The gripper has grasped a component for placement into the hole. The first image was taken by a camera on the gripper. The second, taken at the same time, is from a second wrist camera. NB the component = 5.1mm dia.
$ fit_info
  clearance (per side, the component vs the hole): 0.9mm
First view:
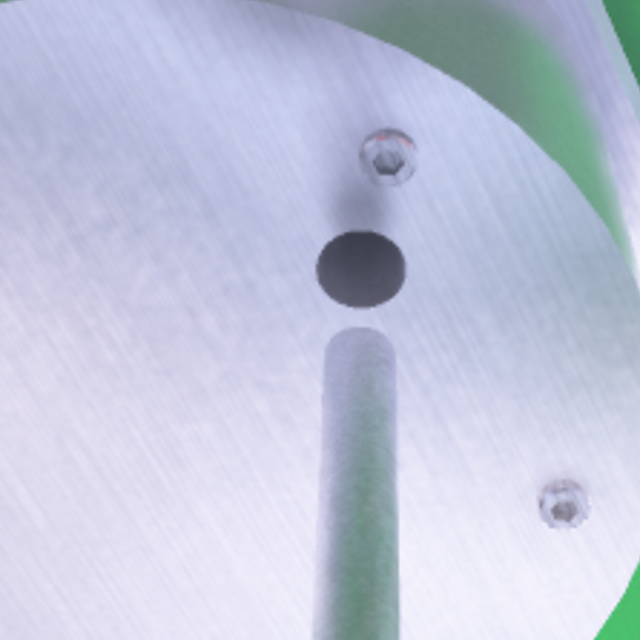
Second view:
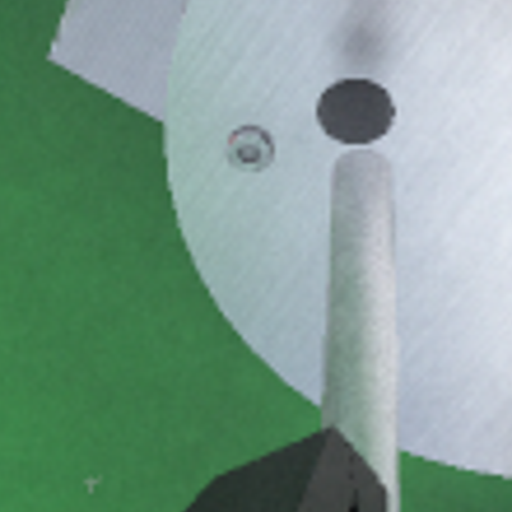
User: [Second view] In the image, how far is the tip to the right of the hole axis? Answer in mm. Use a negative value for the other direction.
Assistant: 1

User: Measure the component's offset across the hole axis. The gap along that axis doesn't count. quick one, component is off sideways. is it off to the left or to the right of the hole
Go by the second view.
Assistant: to the right

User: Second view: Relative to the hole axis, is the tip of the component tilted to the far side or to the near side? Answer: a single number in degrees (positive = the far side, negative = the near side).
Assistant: 0
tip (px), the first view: (360, 357)
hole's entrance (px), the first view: (361, 269)
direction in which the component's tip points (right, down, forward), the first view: [0.01, -0.47, 0.88]
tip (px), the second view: (362, 175)
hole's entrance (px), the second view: (355, 112)
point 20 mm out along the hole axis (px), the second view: (352, 246)
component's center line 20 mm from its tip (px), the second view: (360, 329)
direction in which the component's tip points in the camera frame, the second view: [0.01, -0.47, 0.88]
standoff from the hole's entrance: 11 mm
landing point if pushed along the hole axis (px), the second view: (363, 108)
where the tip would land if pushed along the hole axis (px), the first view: (360, 278)
